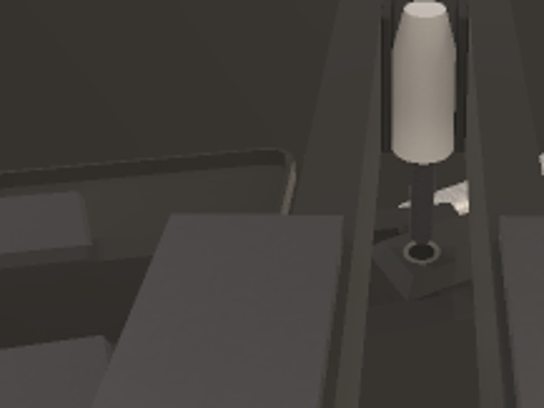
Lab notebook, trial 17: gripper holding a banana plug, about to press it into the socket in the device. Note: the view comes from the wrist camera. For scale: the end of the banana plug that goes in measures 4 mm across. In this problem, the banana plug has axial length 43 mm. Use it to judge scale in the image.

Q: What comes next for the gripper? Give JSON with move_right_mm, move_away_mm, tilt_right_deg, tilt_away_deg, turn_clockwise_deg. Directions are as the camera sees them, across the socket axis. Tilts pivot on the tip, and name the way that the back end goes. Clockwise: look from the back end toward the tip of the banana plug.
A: {"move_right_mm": 0.0, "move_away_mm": 0.0, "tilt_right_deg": 0, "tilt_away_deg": 0, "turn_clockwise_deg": 0}
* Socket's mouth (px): (421, 251)
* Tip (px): (421, 239)
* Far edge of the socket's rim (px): (421, 243)
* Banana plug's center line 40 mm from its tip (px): (424, 24)
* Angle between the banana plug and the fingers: 90°
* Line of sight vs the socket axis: 53°

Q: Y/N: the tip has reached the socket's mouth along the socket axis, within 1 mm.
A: No
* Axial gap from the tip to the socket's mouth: 2.5 mm
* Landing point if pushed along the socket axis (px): (421, 251)
